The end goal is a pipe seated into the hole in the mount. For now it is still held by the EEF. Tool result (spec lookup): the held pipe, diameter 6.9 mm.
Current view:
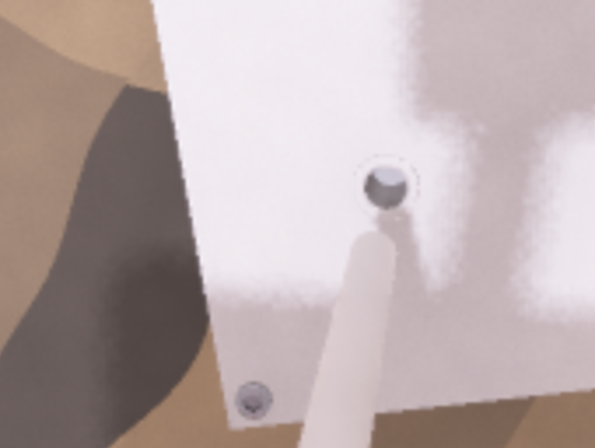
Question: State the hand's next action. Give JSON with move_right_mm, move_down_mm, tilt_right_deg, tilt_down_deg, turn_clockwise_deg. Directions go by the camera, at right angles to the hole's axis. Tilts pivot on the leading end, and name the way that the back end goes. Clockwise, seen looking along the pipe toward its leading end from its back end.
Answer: {"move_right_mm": -0.3, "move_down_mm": 0.0, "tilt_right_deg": 0, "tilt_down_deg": 0, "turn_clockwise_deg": 0}
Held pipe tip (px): [373, 253]
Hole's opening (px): [385, 189]
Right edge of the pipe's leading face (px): [396, 253]
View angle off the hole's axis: 13°
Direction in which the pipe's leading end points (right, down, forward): [0.05, -0.27, 0.96]

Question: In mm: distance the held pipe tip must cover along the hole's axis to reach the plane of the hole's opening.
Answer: Can't tell exactly when looking along the axis: roughly 38 to 64 mm. A look from the side would settle it.
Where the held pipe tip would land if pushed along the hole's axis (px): [387, 189]
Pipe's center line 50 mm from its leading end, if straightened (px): [346, 372]
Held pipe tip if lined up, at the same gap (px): [371, 253]
